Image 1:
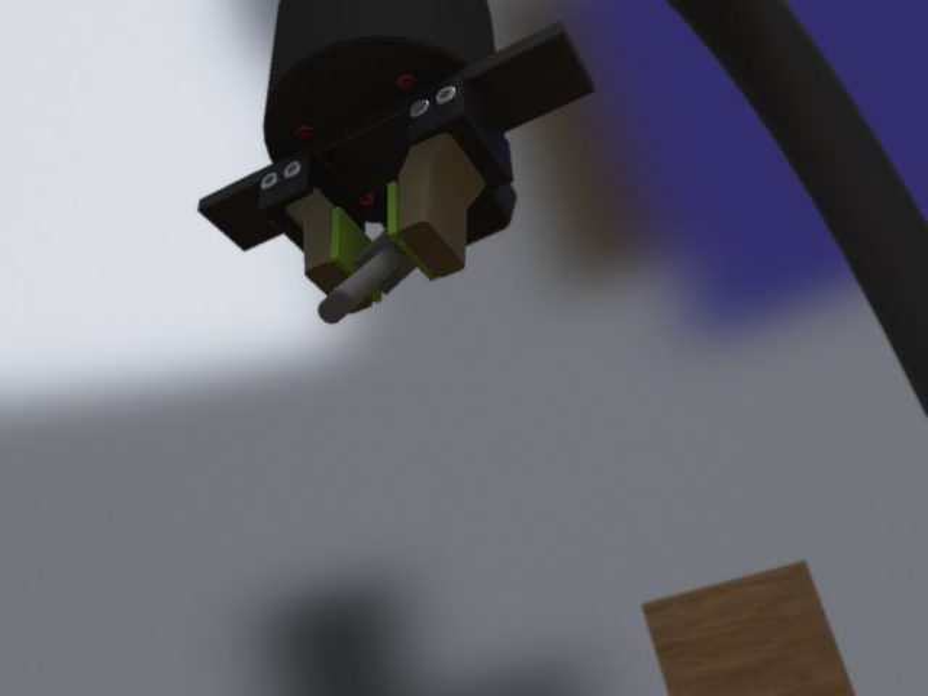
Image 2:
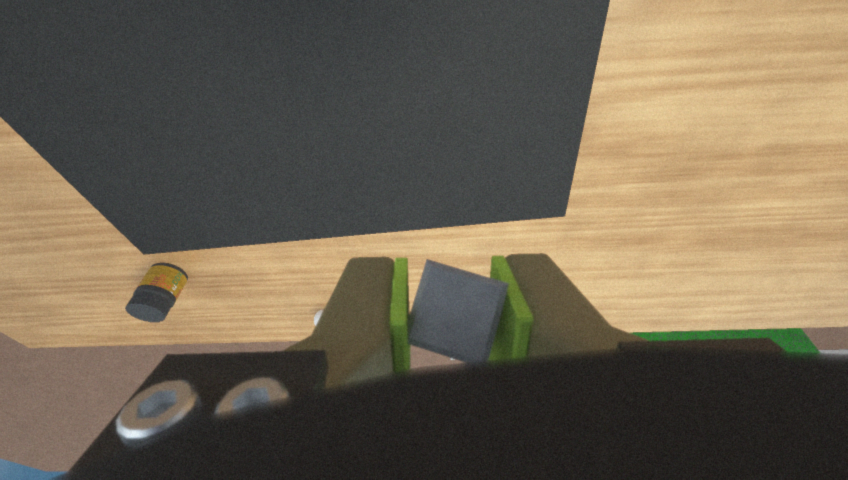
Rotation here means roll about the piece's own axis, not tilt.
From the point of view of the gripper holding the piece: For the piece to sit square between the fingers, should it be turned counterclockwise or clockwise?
counterclockwise

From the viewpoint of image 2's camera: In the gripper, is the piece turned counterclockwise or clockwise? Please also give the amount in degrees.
clockwise, 19°
